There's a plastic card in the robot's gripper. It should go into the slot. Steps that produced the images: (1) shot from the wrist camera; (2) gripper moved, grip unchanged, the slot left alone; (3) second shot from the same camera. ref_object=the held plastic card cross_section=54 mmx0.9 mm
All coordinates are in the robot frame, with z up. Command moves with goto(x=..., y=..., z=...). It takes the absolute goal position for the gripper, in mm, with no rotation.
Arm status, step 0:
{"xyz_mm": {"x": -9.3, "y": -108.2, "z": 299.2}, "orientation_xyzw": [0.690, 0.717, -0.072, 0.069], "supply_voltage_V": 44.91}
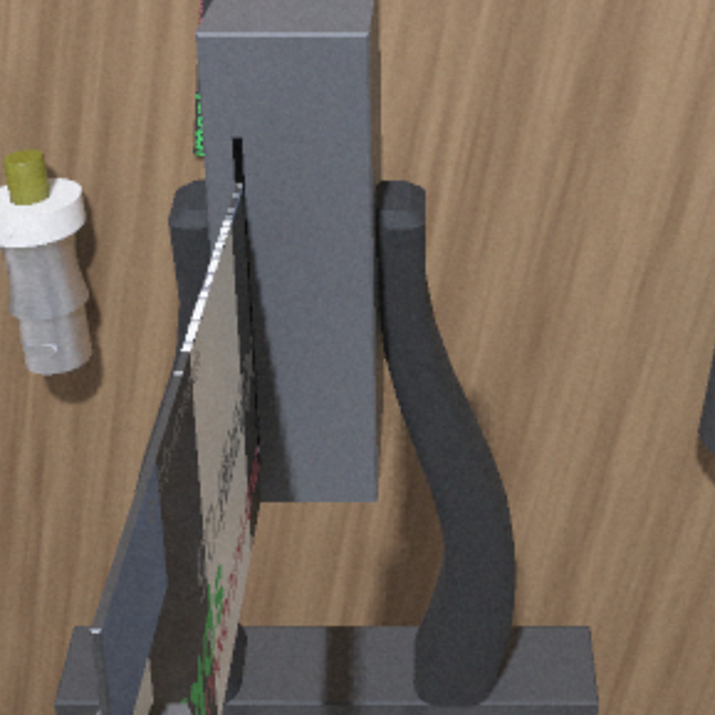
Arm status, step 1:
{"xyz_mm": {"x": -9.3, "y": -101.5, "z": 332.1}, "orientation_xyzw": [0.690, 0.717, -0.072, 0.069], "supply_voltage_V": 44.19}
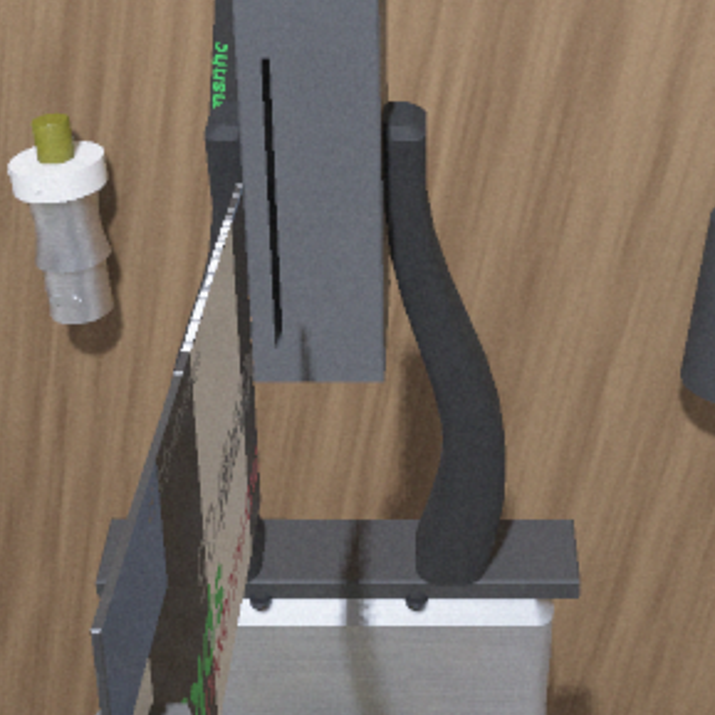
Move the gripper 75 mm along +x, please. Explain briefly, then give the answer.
Now at {"x": -9.3, "y": -101.5, "z": 332.1}
Move by {"x": 75.0, "y": 0.0, "z": 0.0}
x: -9.3 + 75.0 = 65.7
y: -101.5 + 0.0 = -101.5
z: 332.1 + 0.0 = 332.1
So: goto(x=65.7, y=-101.5, z=332.1)
